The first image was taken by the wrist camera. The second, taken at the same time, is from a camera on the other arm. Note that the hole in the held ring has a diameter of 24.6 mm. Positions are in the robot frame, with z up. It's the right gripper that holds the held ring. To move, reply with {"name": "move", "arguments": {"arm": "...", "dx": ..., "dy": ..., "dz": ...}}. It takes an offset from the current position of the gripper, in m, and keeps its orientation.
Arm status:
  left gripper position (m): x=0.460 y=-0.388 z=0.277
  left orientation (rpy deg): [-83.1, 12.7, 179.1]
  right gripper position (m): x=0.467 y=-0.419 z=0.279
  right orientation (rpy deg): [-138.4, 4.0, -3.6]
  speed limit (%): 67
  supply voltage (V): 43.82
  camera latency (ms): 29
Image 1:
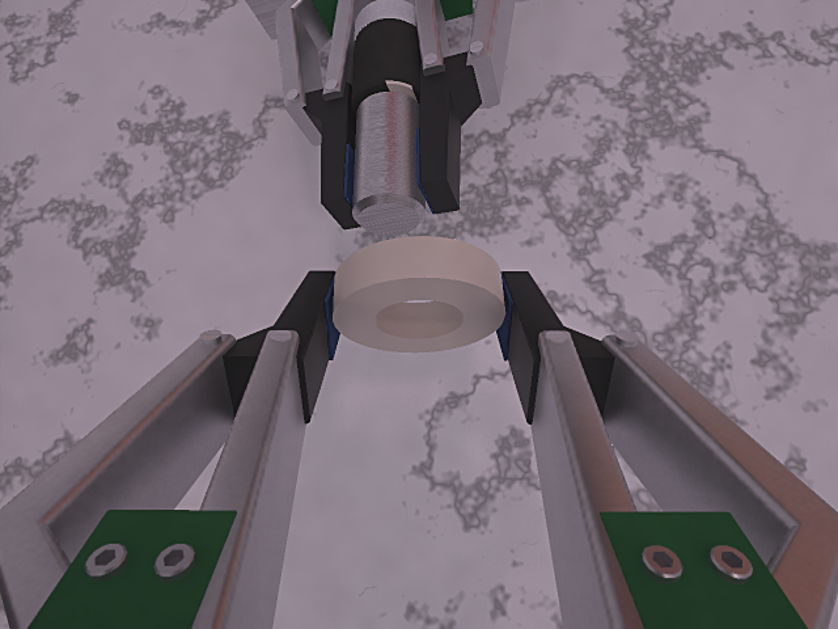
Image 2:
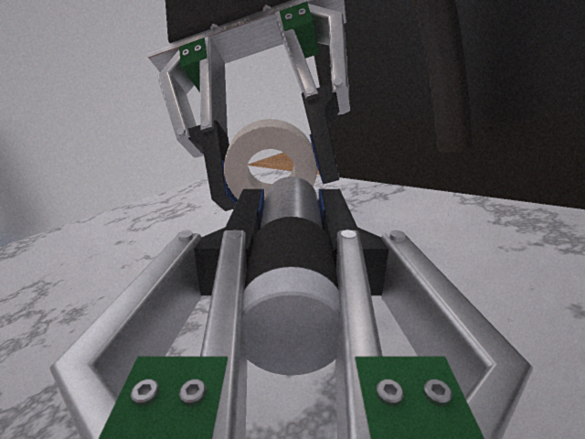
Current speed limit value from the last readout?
67%
